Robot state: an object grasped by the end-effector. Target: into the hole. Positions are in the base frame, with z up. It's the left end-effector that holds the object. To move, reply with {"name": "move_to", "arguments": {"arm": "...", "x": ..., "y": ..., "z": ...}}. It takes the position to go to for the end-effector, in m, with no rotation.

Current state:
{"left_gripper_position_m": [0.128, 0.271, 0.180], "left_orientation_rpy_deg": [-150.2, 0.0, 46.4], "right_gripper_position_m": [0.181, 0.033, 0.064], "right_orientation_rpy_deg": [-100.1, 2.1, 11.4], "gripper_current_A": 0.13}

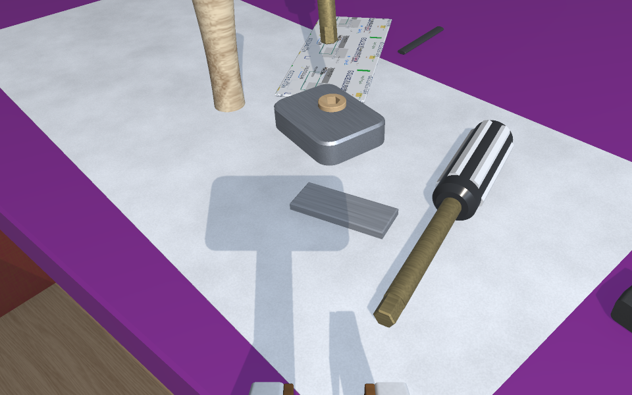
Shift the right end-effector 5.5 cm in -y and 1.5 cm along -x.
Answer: {"name": "move_to", "arguments": {"arm": "right", "x": 0.166, "y": -0.022, "z": 0.064}}
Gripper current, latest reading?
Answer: 0.13 A
